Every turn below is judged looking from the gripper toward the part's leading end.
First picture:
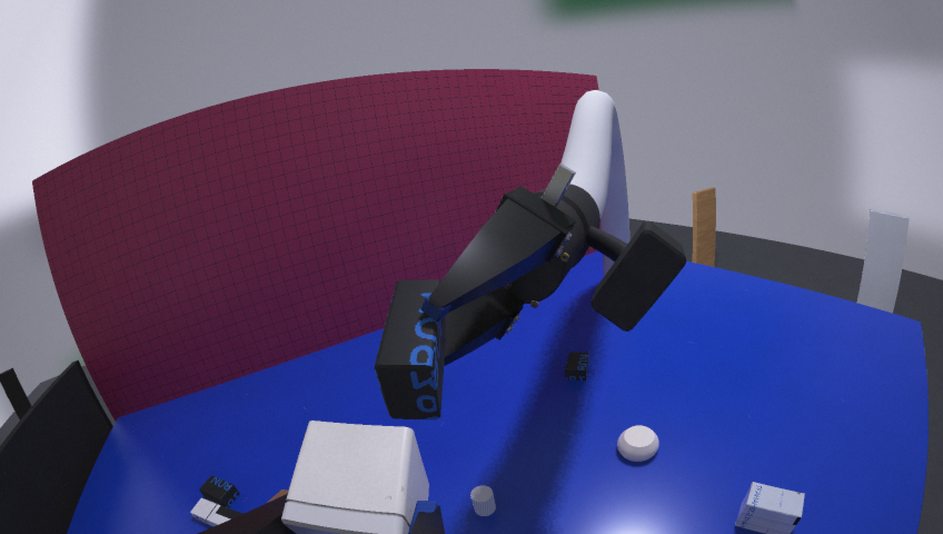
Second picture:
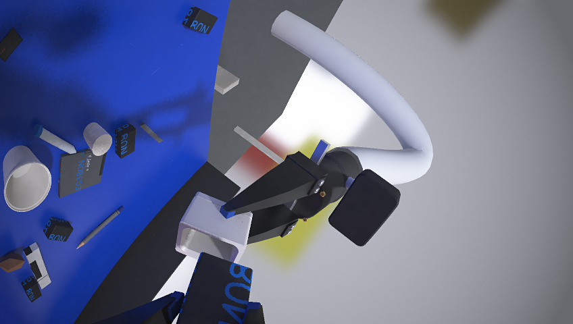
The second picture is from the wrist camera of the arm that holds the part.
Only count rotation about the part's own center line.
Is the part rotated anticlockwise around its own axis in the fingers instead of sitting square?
No
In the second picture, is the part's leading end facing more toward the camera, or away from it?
Away
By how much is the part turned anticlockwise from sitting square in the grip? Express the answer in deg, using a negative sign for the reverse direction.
-24
